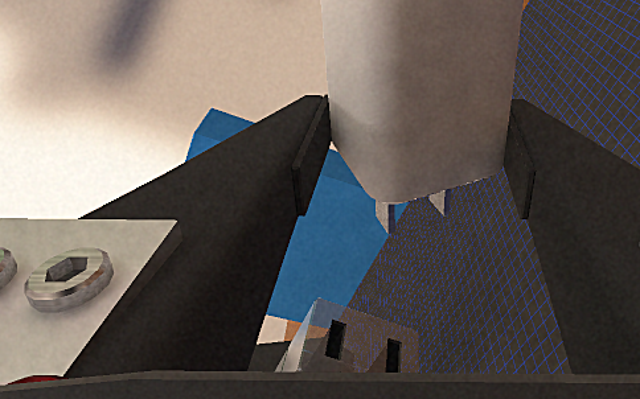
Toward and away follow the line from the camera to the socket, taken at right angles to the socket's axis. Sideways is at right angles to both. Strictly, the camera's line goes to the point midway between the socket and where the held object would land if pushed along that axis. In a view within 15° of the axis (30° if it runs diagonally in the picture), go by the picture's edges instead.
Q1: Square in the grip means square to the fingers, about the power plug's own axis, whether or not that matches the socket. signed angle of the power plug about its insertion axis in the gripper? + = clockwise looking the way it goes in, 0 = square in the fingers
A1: -27°

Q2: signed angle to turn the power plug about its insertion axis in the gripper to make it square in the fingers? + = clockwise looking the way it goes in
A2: +27°

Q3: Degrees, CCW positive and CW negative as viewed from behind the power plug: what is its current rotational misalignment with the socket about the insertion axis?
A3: 27°

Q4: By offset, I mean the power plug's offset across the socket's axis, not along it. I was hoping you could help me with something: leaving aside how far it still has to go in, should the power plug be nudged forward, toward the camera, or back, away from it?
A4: forward

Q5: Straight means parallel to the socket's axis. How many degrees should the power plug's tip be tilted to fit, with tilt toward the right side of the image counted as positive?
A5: -24°
